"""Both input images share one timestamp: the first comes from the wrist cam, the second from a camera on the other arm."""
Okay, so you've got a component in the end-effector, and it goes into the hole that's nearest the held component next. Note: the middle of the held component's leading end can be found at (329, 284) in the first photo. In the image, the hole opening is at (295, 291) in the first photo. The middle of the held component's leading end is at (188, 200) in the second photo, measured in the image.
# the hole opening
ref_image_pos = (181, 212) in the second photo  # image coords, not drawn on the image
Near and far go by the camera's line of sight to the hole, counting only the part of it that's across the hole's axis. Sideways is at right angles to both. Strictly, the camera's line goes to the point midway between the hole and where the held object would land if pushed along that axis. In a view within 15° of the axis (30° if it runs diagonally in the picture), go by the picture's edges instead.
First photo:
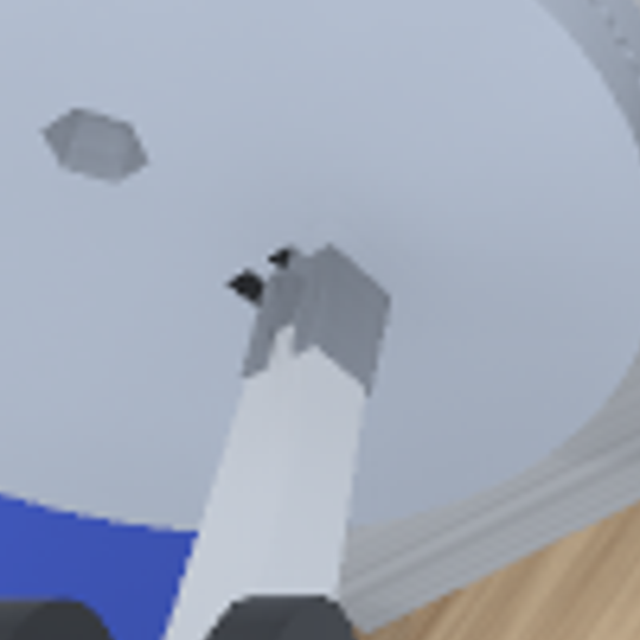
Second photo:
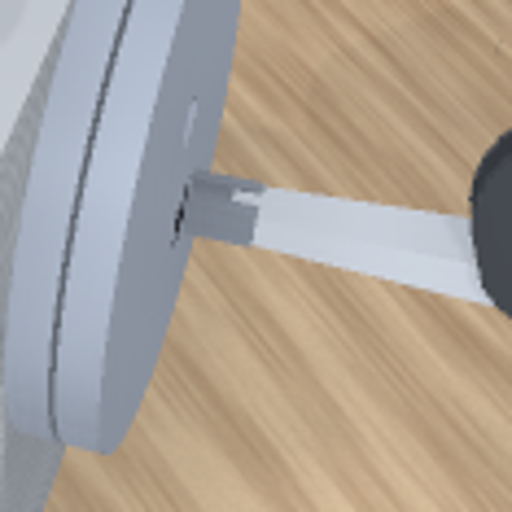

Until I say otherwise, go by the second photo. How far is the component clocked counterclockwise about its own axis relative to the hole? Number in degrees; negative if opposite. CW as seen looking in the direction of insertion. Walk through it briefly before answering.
Across its tip, its midline runs from (183, 216) to (193, 184)
Matched to the hole, that would run from (182, 218) to (193, 183)
So it's rolled about 5° clockwise
So: -5
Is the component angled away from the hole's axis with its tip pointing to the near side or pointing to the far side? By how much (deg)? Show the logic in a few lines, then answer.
If it were straight, the component would be seen about 84° from end-on
It's seen about 85° from end-on
Its back end leans 85 - 84 = 1° to the far side, so its tip points to the near side
So: 1° to the near side
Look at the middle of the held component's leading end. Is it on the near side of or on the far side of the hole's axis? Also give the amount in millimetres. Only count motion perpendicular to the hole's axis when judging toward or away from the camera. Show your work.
The second photo: tip at (188, 200), hole at (181, 212)
The first photo: tip at (329, 284), hole at (295, 291)
Let g be the gap along the axis, d the offset away from the second photo's camera, and s the offset downward in the second photo
s ≈ -1.4 mm
In the second photo it looks 0.4 mm out along the axis: 0.99 g + 0.11 d = 0.4
In the first photo it looks 1.7 mm across the axis (right is positive): 0.99 d + 0.11 s = 1.7
Solving: g = 0.2 mm, d = 1.9 mm
So: 1.9 mm to the far side
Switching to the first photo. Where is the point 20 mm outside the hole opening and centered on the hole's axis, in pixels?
(223, 566)
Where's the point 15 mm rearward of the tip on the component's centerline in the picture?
(283, 483)
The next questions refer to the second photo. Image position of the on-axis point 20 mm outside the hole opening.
(365, 254)
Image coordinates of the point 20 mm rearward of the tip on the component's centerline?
(370, 238)
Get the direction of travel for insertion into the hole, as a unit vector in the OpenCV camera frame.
[-0.96, -0.20, 0.21]
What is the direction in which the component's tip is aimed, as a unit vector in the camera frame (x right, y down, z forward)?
[-0.96, -0.19, 0.20]
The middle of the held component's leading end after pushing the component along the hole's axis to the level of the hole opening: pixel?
(186, 200)
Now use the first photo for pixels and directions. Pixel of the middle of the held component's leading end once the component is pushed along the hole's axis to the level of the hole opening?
(330, 281)
